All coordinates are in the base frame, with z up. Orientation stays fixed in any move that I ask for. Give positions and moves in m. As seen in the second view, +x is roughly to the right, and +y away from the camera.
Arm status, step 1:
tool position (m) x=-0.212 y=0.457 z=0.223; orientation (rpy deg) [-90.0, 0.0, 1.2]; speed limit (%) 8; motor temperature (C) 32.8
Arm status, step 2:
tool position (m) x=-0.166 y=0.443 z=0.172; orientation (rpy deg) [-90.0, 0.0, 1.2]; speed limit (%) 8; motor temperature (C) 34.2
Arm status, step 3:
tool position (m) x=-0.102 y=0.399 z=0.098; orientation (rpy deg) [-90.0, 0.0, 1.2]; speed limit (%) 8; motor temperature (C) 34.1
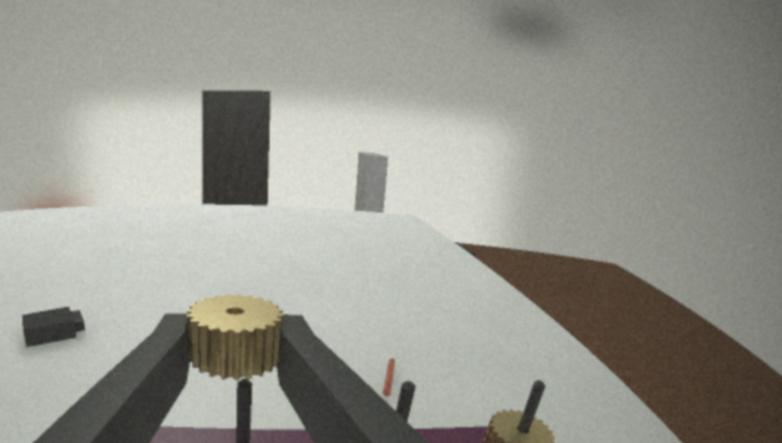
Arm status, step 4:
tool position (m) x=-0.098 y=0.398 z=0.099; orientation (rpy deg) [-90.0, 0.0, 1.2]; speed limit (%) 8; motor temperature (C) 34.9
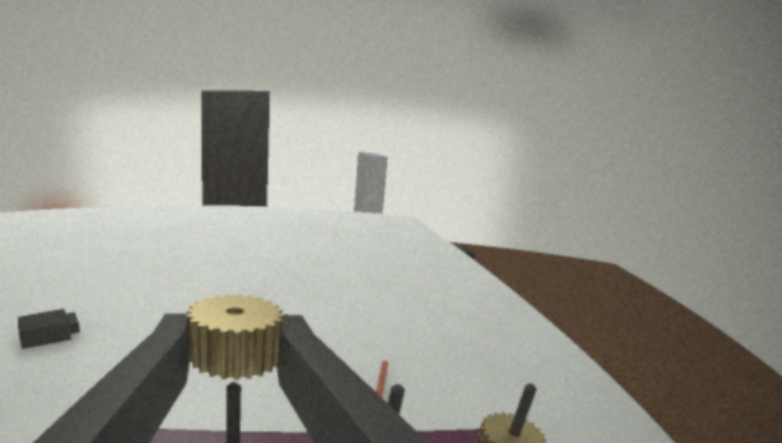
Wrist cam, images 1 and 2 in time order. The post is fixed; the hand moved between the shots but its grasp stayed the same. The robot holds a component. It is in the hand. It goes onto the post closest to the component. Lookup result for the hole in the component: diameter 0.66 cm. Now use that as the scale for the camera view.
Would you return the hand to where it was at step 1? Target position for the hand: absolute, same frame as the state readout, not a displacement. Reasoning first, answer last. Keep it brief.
Now at x=-0.098 y=0.398 z=0.099
Move by x=-0.114 y=0.059 z=0.124
x: -0.098 - 0.114 = -0.212
y: 0.398 + 0.059 = 0.457
z: 0.099 + 0.124 = 0.223
=> x=-0.212 y=0.457 z=0.223
